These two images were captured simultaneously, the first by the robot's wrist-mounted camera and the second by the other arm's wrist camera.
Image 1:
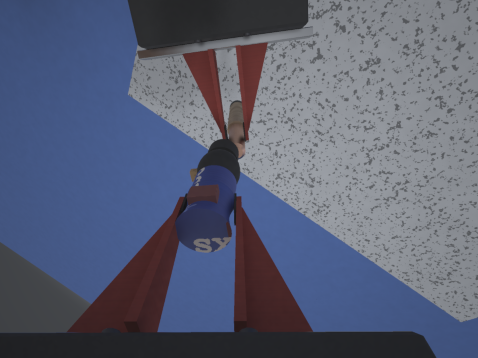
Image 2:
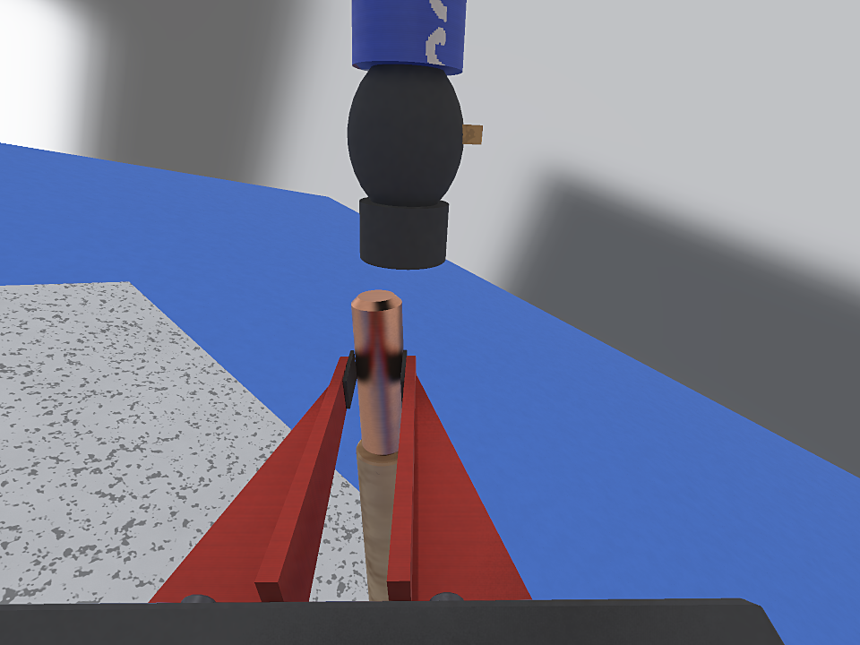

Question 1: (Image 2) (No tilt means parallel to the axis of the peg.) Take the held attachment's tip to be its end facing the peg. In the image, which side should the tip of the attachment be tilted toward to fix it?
Right
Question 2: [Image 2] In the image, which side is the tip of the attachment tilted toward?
Left
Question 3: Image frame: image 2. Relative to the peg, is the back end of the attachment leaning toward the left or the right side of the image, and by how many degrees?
Toward the right side, 3 degrees
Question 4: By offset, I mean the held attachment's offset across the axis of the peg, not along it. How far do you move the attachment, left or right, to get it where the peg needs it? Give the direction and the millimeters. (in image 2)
7.6 mm left
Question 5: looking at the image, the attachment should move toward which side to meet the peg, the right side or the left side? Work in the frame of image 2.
the left side
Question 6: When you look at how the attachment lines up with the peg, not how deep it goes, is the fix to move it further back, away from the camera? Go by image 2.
Yes
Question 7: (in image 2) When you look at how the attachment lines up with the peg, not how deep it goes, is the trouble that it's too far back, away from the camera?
No
